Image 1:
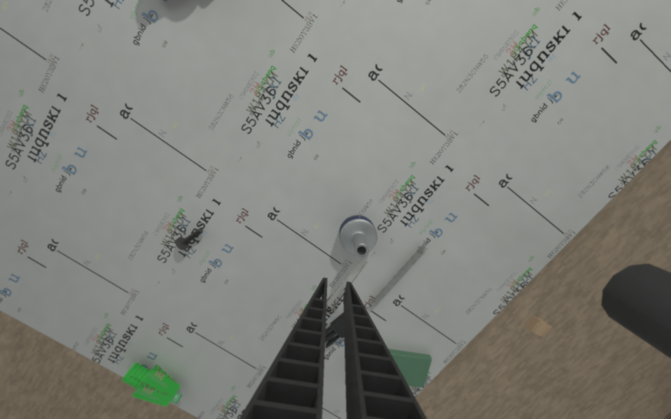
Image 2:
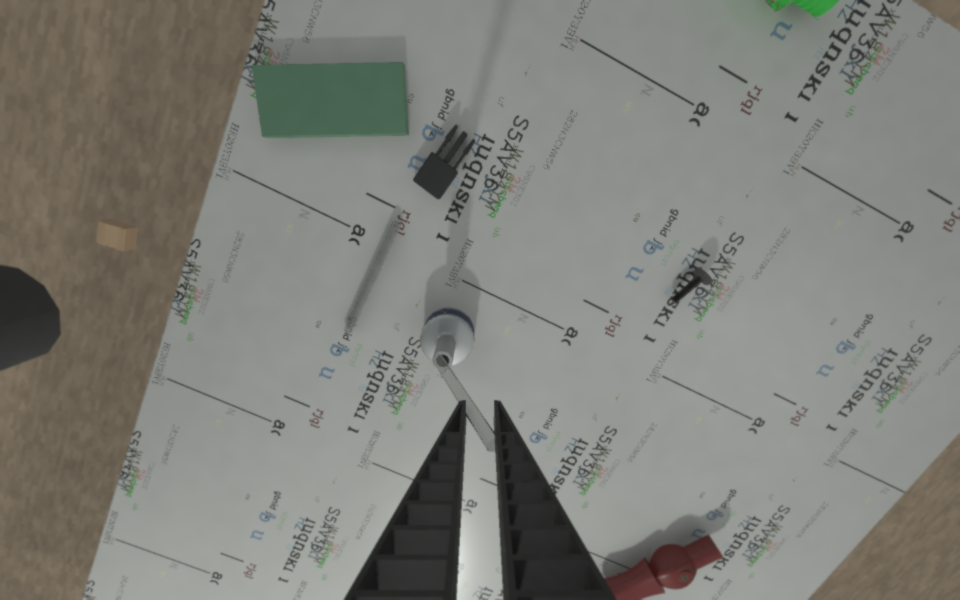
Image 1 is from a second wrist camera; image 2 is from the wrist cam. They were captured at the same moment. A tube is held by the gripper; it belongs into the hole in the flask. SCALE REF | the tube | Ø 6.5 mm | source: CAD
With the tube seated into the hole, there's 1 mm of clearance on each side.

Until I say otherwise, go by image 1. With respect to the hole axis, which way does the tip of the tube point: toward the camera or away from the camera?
away
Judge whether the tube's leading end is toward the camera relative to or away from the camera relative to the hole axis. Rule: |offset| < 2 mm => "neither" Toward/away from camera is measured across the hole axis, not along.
away
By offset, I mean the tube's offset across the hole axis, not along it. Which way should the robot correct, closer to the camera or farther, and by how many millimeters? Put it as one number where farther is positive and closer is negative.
-6 mm
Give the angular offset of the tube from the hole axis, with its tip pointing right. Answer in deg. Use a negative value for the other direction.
18
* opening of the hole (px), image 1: (361,250)
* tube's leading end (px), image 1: (363,260)
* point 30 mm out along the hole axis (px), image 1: (365,264)
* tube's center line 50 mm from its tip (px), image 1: (346,282)
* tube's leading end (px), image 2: (437,358)
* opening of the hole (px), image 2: (442,360)
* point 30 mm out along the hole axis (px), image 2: (437,382)
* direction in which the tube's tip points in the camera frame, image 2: [-0.35, -0.26, 0.90]
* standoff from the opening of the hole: 9 mm
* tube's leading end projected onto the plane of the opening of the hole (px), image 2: (438,352)
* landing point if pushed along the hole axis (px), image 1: (362,256)
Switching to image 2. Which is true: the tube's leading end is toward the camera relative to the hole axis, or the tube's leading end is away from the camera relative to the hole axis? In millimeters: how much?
toward, 5 mm
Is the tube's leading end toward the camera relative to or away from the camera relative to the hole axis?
toward
